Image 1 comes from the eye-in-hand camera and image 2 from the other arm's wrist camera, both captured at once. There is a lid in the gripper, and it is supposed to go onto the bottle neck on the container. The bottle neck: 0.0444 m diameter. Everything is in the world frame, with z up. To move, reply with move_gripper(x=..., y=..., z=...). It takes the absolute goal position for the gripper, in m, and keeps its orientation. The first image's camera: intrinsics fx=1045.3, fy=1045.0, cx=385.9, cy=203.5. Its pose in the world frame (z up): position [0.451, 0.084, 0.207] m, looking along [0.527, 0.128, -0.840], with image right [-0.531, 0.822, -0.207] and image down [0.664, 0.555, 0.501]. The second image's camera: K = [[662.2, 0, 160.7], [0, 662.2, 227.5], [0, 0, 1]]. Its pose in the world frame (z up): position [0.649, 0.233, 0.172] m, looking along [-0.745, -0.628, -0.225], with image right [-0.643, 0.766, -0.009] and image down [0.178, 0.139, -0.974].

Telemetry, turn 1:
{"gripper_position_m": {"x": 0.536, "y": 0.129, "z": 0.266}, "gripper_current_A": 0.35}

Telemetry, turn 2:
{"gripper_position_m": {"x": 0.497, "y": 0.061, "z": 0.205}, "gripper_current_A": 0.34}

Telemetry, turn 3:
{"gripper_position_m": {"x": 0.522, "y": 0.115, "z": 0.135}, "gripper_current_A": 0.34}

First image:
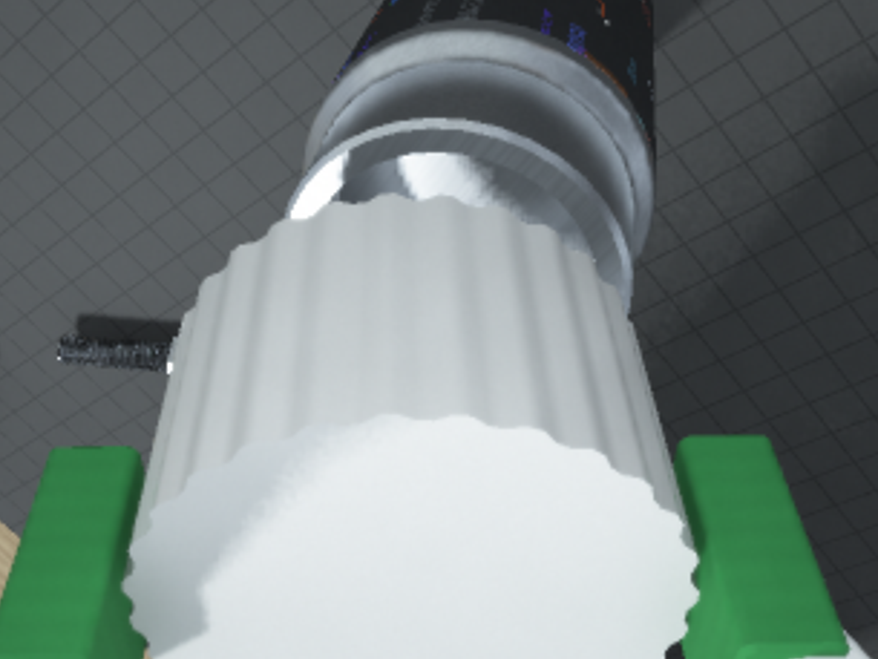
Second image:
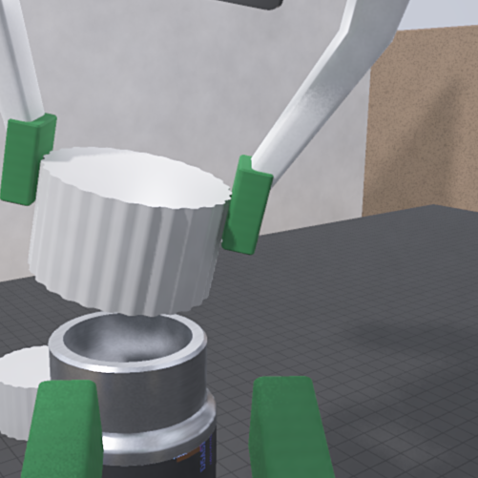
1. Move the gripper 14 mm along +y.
move_gripper(x=0.522, y=0.129, z=0.135)
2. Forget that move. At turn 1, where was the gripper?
{"x": 0.536, "y": 0.129, "z": 0.266}
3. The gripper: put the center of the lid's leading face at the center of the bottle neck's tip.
move_gripper(x=0.521, y=0.116, z=0.116)
